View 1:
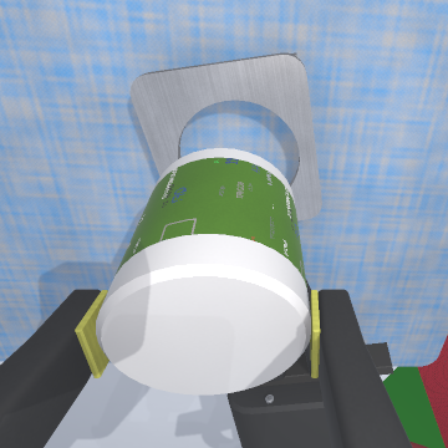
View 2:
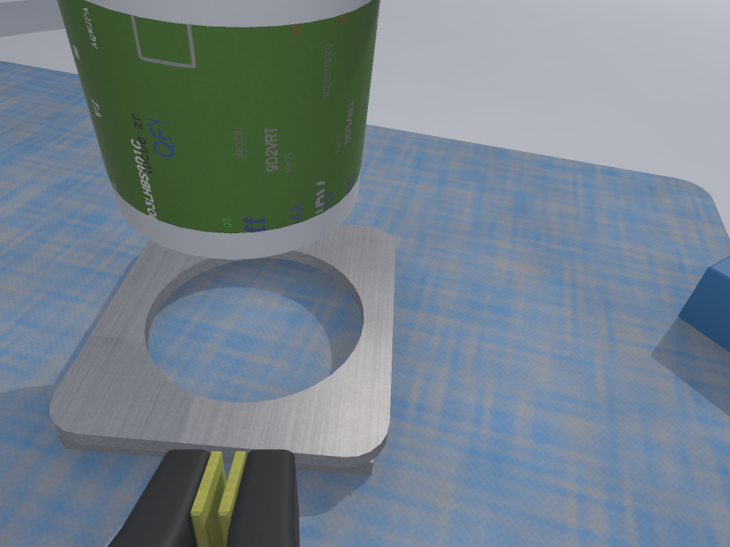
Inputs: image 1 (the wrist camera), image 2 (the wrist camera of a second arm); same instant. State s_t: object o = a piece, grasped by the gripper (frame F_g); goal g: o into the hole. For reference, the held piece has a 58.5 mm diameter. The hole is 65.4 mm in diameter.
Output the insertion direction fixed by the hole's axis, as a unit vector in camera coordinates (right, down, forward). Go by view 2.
[-0.06, 0.76, 0.65]
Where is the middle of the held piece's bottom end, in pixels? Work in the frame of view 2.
(241,184)
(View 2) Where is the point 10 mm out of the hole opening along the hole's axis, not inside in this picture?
(254,289)
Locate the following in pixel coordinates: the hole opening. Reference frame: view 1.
(239,159)
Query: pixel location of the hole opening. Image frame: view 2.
(257,313)
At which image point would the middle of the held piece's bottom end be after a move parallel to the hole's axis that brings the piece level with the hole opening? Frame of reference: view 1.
(238,159)
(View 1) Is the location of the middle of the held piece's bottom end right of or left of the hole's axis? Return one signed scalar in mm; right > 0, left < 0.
-0.5
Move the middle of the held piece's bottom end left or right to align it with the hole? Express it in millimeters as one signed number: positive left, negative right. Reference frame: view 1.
-0.5
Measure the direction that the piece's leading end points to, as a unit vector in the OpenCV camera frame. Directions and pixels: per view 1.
[-0.10, -0.53, 0.84]
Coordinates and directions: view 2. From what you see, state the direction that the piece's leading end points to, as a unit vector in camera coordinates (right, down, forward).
[-0.10, 0.70, 0.71]
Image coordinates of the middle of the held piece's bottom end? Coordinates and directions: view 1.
(225,206)
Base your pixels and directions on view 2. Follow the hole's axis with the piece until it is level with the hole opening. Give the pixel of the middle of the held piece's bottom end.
(255,313)
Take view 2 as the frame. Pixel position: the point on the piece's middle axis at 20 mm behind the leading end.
(236,111)
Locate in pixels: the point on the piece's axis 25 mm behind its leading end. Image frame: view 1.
(220,248)
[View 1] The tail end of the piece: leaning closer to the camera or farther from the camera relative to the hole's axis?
farther
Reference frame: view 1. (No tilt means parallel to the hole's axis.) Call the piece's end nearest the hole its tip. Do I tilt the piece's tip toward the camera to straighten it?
No.
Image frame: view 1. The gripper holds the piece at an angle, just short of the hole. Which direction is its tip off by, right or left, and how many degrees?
Left, 4 degrees
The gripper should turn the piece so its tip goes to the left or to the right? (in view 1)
So the tip goes to the right.
